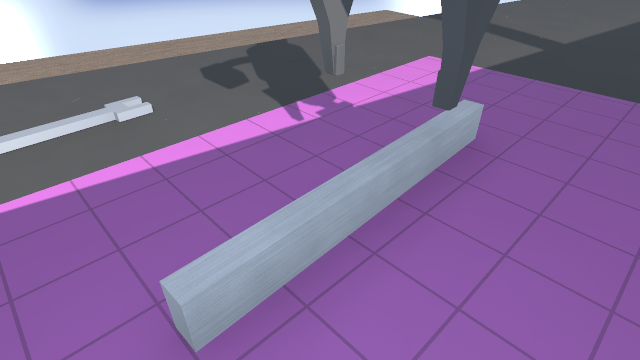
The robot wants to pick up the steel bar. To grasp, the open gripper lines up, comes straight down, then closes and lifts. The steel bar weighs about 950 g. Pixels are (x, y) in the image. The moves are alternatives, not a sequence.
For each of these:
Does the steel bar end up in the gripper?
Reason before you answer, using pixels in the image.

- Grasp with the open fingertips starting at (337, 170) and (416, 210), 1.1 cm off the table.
Way in: clear.
The fingers overlap it by 1.8 cm from their tips.
Width at the pads: 1.6 cm
Once gripped, the pads press on it head-on.
Weight: about 950 g
Center of mass: (374, 184), 0.1 cm horizontally from the middle of where it's gripped
The pads can hold that.
Answer: Yes

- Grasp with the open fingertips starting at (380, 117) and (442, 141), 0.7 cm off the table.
Way in: a finger hits the steel bar at (449, 114).
Answer: No
